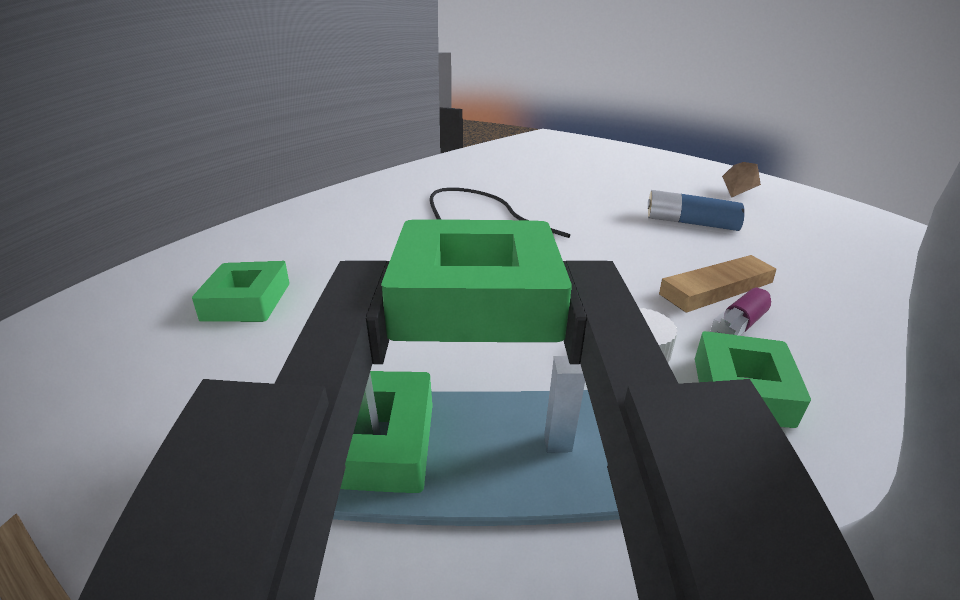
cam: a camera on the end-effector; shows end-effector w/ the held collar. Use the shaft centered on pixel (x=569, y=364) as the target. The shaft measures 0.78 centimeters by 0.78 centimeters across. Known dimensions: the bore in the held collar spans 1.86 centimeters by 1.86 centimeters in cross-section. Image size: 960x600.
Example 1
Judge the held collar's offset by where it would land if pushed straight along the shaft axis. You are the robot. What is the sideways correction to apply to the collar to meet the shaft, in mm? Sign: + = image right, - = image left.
+25 mm

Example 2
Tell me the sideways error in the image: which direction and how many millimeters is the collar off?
Left, 25 mm

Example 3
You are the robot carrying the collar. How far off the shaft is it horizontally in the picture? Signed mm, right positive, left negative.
-25 mm
